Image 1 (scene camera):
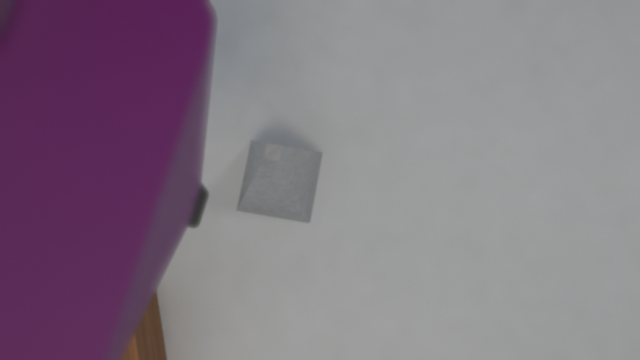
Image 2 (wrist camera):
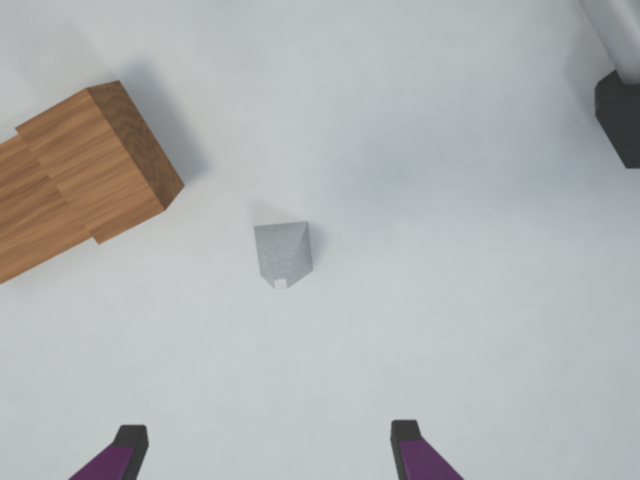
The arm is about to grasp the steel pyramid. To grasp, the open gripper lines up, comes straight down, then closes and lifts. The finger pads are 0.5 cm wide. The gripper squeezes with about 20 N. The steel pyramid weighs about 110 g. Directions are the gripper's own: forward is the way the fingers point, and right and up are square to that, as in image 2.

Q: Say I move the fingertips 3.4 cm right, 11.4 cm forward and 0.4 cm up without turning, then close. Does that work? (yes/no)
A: no

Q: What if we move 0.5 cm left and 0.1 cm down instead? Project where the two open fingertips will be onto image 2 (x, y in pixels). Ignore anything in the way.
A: (132, 438) and (373, 434)

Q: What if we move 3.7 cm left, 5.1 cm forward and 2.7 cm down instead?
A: (95, 397) and (271, 394)

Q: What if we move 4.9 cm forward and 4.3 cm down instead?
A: (194, 432) and (365, 429)

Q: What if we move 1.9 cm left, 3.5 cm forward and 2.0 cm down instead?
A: (127, 410) and (318, 406)

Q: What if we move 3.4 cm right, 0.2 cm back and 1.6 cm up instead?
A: (268, 389) and (519, 385)

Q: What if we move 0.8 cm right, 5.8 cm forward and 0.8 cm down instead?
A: (213, 345) and (386, 342)
